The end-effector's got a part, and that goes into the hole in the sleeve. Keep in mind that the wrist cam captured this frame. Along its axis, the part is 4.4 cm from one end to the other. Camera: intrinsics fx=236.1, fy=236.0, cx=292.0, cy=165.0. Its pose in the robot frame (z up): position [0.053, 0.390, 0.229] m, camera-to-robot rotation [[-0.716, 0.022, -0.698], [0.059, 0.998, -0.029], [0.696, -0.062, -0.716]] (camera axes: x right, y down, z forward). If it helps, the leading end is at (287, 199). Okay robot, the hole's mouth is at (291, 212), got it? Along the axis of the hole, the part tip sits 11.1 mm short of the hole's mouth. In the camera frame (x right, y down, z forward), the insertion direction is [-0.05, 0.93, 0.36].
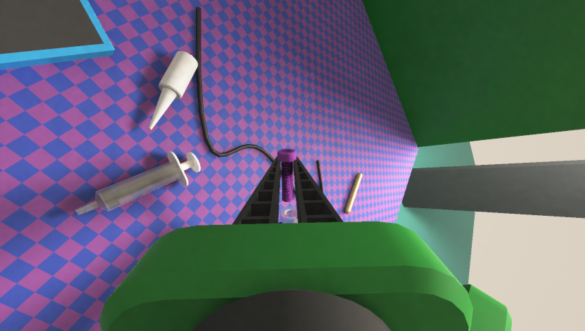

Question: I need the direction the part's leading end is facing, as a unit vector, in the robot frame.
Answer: [-0.22, 0.93, -0.29]
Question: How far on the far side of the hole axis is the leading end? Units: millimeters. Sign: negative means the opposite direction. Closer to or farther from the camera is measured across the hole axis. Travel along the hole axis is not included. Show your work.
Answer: Leading end at (287, 199), hole at (291, 212)
Gap along the axis ≈ 11.1 mm
Pushed straight in, it lands at (287, 210)
Its miss has a component of 1.6 px away from the camera
Scale that way ≈ 0.62 px/mm
Offset = 1.6 / 0.62 = 2.6 mm
Answer: 2.6
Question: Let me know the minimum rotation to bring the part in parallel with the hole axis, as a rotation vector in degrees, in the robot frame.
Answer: [-3, -1, -1]
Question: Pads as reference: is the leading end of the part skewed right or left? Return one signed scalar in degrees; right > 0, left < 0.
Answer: 0
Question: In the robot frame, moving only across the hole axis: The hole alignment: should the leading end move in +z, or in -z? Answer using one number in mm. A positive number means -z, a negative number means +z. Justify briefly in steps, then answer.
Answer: Move right ≈ 4.3 mm, along [-0.72, 0.11, 0.69]
Move away from the camera ≈ -2.6 mm, along [-0.67, -0.39, -0.63]
z: 4.3 × 0.69 + -2.6 × -0.63 = 4.6 mm
Answer: -4.6
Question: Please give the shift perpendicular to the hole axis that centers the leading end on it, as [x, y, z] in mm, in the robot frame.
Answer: [-1.3, 1.5, 4.7]
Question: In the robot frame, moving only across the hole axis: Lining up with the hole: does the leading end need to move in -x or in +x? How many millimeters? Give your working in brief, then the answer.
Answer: Move right ≈ 4.3 mm, along [-0.72, 0.11, 0.69]
Move away from the camera ≈ -2.6 mm, along [-0.67, -0.39, -0.63]
x: 4.3 × -0.72 + -2.6 × -0.67 = -1.4 mm
Answer: -x, 1.4 mm
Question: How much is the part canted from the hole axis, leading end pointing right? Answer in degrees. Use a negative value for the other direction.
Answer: 3
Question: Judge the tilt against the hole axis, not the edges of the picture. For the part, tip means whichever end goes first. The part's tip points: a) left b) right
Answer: b
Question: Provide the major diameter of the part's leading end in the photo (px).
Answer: 11 px
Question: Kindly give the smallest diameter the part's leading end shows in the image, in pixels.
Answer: 5 px
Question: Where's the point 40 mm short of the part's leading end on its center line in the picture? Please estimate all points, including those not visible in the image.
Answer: (286, 155)
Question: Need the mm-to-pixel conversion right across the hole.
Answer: 1.1
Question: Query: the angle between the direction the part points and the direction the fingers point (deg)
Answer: 90°
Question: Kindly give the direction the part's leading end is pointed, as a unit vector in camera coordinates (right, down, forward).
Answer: [0.01, 0.94, 0.33]
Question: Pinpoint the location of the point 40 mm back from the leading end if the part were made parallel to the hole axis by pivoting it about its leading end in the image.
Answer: (289, 156)
